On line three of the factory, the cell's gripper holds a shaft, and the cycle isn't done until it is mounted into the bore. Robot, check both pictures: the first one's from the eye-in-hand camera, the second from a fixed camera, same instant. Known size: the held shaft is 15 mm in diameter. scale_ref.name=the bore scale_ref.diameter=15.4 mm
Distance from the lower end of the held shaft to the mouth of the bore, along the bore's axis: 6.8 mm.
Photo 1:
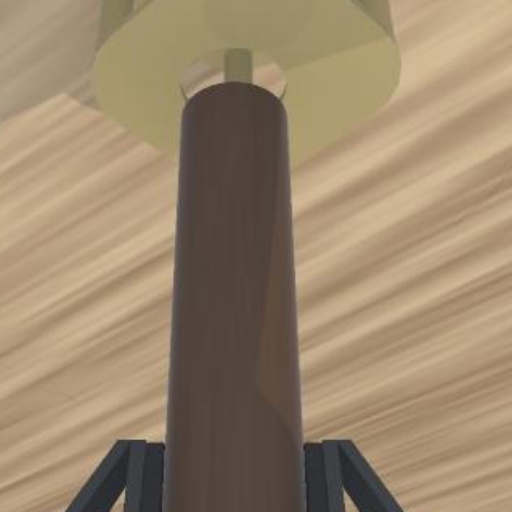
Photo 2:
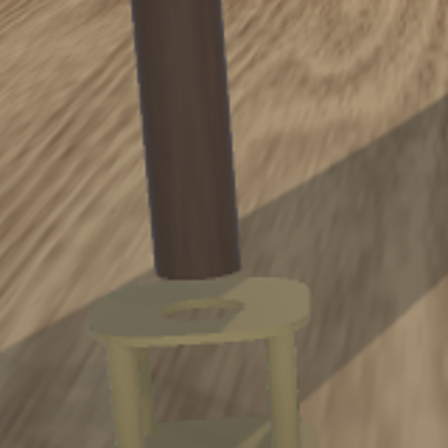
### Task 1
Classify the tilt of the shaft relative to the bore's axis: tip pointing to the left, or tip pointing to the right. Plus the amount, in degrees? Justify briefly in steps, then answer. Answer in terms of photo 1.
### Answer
Tip at (234, 120)
50 mm back along its center line: (234, 446)
If it were straight, that would be at (234, 446)
The difference has a component of 0.0 px to the right
At about 9.22 px/mm, that's 0.0 / 9.22 = 0.0 mm
Its rear end leans asin(0.0 / 50) = 0° that way
Answer: 0 deg
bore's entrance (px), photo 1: (233, 87)
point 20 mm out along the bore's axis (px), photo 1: (233, 191)
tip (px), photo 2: (198, 270)
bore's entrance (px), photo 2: (201, 309)
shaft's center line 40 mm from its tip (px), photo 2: (178, 30)
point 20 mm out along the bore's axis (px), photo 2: (191, 193)
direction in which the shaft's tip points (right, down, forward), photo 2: [0.06, 0.92, 0.39]
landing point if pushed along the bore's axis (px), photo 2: (201, 309)
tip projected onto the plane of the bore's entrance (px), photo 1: (234, 87)
